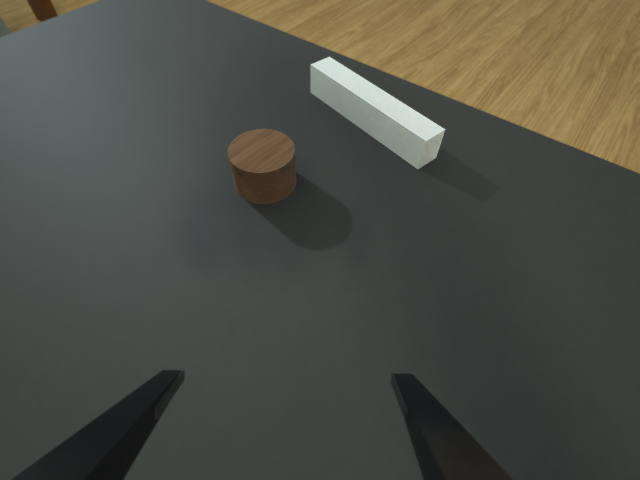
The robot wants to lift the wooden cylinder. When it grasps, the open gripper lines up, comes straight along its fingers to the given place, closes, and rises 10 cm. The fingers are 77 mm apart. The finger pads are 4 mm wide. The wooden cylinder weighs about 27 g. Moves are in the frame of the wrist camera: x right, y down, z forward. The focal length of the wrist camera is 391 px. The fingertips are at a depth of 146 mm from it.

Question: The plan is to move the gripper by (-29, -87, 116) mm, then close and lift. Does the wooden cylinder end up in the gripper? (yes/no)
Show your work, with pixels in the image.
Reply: Open fingertips: (200, 185) and (315, 187)
Their height above the table: 12 mm
Way in: clear.
The fingers overlap it by 9 mm from their tips.
They meet a corner or a slope.
That's too steep for friction to hold.
Answer: no
